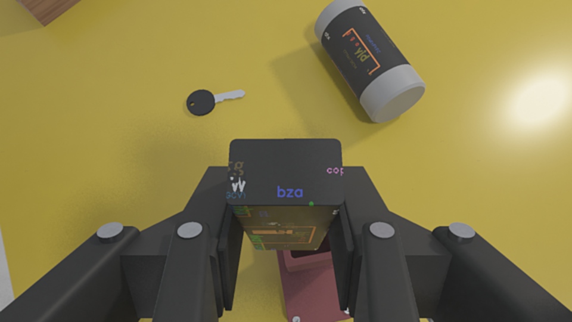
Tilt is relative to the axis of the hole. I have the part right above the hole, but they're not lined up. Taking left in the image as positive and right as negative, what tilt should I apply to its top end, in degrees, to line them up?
2°

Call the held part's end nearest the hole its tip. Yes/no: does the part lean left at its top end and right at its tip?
no

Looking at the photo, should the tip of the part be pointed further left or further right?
It should be pointed further right.

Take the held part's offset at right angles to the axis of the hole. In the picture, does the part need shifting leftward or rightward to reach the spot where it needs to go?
It needs shifting rightward.

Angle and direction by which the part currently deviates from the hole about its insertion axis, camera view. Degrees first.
10° clockwise

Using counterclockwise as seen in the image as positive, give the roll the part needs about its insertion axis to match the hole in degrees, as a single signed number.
10

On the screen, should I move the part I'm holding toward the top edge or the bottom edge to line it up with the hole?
top

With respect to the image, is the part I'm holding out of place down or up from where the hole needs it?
down

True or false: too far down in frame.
True
